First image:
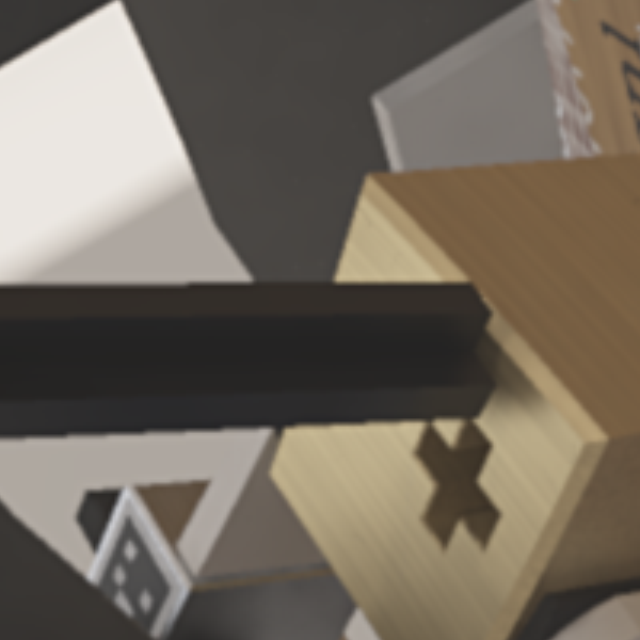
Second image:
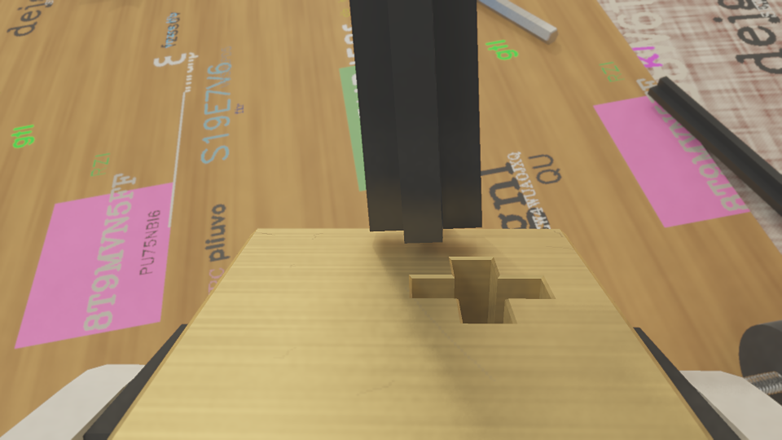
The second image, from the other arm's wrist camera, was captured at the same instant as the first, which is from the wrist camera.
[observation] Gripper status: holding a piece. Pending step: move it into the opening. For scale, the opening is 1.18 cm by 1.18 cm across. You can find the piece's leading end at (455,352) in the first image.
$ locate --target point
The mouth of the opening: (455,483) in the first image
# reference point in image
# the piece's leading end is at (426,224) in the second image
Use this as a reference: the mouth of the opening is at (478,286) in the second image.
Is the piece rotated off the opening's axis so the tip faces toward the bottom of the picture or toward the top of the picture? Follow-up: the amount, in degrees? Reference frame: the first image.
5 degrees down
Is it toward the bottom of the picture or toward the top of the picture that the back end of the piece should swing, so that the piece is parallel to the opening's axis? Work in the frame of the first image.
down
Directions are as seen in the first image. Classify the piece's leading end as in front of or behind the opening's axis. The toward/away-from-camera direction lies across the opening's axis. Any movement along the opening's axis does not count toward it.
in front
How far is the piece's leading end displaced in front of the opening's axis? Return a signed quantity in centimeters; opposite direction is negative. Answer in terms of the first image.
0.47
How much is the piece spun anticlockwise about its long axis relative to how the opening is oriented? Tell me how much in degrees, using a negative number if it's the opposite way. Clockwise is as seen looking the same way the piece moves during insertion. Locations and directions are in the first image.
-4
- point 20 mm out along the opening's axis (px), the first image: (268,519)
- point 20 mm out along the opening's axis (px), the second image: (491,49)
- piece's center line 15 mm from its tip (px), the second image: (417,78)
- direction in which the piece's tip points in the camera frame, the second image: [0.08, 0.95, 0.29]
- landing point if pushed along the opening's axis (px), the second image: (425,238)
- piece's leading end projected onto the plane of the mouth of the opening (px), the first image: (469,350)
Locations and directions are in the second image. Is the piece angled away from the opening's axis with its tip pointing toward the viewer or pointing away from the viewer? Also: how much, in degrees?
3 degrees toward
